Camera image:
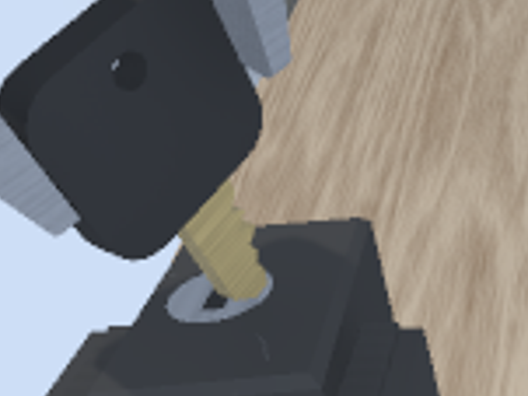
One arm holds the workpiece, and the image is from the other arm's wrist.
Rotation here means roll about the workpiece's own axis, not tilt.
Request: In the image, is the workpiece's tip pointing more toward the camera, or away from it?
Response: Away

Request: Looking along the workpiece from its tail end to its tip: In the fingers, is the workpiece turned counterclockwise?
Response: Yes

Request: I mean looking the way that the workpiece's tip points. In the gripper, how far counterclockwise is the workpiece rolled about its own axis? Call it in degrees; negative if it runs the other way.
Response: 11
